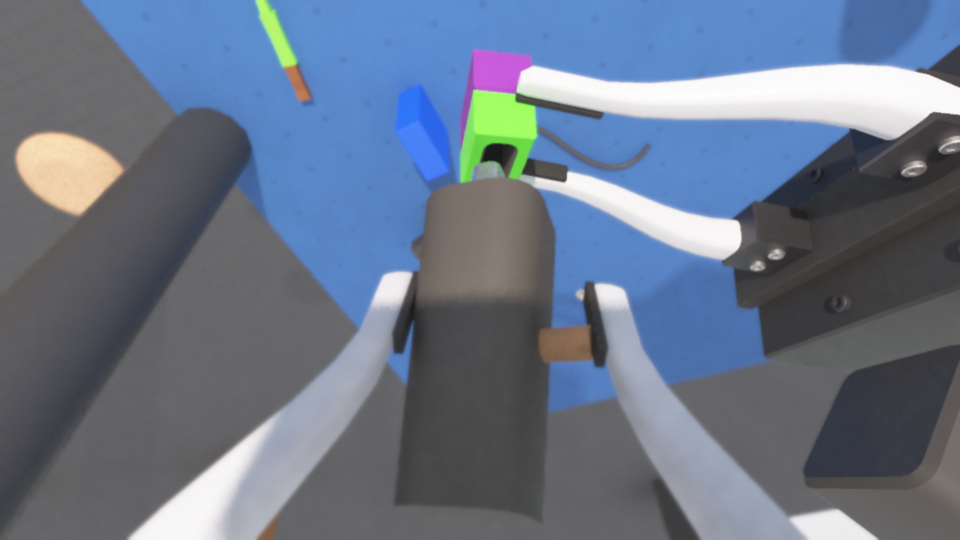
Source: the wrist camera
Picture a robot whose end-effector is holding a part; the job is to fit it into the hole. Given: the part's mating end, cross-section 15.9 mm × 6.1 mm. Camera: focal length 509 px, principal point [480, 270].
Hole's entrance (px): [495, 167]
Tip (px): [495, 186]
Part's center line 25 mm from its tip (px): [487, 288]
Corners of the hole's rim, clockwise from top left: [487, 143], [517, 146], [501, 188], [475, 186]
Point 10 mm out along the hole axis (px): [496, 206]
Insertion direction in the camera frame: [-0.01, -0.92, 0.40]
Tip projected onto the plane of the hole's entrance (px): [494, 160]
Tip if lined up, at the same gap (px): [496, 193]
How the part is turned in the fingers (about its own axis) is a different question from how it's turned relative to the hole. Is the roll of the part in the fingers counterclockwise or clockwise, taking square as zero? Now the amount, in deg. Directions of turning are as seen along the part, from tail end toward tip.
18.1 degrees counterclockwise
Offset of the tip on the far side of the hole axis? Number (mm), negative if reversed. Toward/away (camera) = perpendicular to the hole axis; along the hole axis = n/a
-3
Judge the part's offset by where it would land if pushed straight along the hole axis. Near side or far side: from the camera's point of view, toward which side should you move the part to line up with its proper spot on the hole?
Far side
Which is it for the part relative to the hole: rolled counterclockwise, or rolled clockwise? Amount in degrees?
27.9 degrees counterclockwise
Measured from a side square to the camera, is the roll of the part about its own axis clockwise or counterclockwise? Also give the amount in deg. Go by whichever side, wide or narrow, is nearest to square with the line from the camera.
20.0 degrees counterclockwise
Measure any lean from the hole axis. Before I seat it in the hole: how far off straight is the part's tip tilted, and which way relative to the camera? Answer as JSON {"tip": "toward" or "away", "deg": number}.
{"tip": "away", "deg": 7.7}
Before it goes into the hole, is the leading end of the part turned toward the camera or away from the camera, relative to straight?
away
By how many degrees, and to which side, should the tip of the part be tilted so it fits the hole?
4.7° to the left
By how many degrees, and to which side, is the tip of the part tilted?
4.7° to the right
